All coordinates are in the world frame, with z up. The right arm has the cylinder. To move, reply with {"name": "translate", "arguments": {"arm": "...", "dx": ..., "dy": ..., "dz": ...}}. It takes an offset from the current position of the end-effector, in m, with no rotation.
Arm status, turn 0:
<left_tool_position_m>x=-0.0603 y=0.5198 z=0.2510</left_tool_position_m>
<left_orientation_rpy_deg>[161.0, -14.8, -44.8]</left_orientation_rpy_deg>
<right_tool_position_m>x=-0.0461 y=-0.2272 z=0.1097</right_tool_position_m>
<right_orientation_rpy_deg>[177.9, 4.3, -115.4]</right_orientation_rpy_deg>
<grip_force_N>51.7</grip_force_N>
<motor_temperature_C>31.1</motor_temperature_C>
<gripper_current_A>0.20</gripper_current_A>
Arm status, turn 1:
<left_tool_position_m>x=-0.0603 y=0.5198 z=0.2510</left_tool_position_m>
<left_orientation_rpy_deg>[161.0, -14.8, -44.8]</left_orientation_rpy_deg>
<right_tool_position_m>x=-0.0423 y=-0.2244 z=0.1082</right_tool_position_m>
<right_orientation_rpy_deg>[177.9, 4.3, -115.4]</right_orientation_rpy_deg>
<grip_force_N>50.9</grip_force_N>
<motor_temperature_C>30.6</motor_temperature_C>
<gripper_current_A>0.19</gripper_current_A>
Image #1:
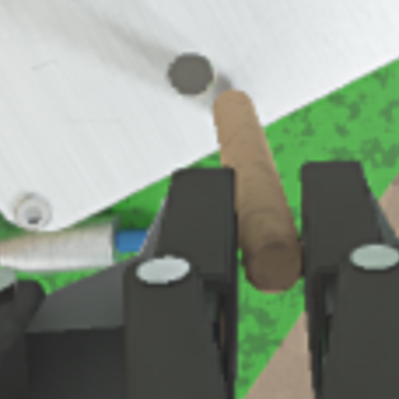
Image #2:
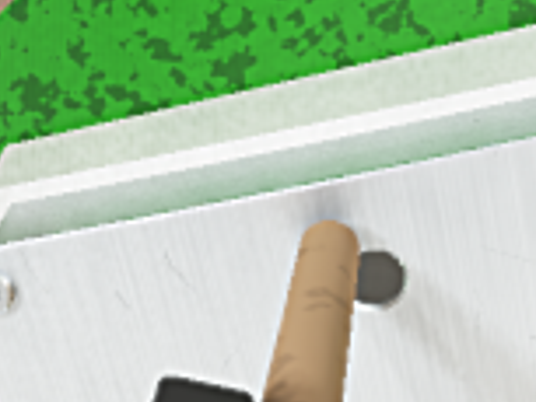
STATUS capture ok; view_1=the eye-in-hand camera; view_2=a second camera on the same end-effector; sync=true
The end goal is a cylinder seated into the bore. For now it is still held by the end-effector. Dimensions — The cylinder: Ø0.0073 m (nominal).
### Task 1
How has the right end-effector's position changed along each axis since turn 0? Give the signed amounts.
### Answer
x=0.0038 y=0.0028 z=-0.0015
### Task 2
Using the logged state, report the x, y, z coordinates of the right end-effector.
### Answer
x=-0.0423 y=-0.2244 z=0.1082
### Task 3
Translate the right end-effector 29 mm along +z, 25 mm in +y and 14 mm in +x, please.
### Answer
{"name": "translate", "arguments": {"arm": "right", "dx": 0.0140, "dy": 0.0250, "dz": 0.0290}}
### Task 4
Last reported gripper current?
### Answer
0.19 A
